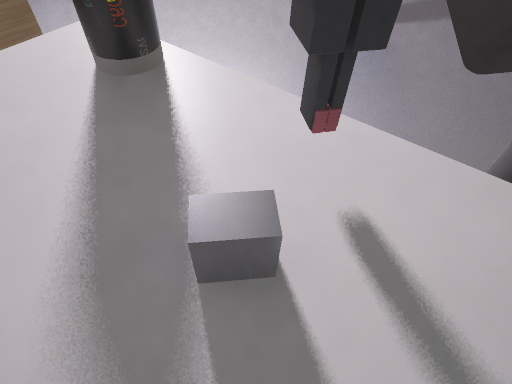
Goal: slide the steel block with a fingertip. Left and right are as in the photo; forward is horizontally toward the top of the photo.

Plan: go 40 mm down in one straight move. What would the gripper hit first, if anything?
The table
